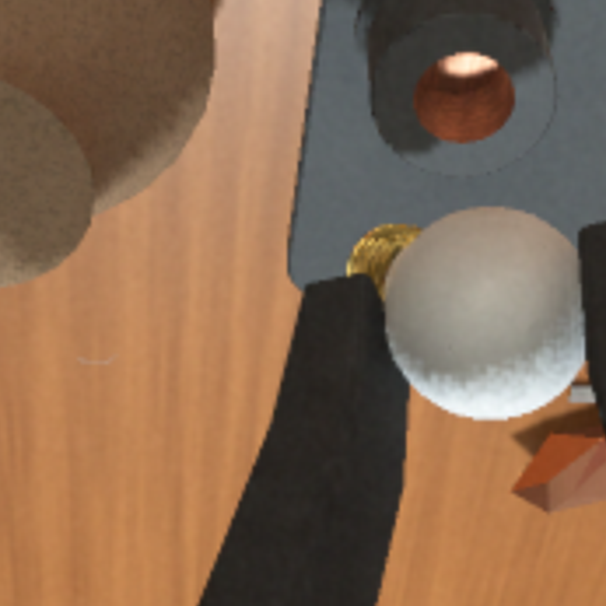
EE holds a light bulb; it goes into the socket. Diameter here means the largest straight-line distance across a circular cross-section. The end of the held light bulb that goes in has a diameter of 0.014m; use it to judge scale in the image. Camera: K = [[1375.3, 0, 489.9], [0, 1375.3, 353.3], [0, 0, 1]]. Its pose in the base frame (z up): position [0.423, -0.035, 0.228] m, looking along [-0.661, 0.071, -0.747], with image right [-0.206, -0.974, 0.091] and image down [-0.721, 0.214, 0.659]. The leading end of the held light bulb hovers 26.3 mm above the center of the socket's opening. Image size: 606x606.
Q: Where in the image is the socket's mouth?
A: x=464, y=99
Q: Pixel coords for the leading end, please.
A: x=392, y=272
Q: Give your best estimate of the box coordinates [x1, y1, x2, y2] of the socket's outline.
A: [413, 53, 515, 142]
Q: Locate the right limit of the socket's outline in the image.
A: x=515, y=94
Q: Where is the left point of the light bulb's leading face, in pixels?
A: x=345, y=281
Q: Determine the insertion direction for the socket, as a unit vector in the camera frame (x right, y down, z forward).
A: [-0.09, -0.66, 0.75]
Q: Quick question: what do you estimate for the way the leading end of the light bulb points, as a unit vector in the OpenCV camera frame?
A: [-0.45, -0.21, 0.87]
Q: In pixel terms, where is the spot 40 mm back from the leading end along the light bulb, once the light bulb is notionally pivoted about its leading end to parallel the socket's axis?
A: x=405, y=491
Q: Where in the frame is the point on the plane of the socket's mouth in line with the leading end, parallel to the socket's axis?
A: x=385, y=163
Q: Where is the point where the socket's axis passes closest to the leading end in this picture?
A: x=480, y=205
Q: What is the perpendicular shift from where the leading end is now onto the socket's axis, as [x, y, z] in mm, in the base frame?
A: [7.6, -13.8, 0.0]
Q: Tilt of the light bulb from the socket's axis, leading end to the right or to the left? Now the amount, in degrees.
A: Left, 23 degrees
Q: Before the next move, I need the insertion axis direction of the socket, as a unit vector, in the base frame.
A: [0.00, 0.00, -1.00]
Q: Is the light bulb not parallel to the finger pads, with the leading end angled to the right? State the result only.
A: No
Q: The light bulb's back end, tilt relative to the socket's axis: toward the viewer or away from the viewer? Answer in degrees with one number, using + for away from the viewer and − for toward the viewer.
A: -26
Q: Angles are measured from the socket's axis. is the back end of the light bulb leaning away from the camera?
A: no
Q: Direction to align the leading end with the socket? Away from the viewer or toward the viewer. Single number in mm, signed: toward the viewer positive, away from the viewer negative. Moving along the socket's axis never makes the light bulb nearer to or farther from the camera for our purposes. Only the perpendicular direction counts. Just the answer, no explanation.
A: 9.7
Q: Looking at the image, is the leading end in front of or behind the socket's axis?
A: Behind
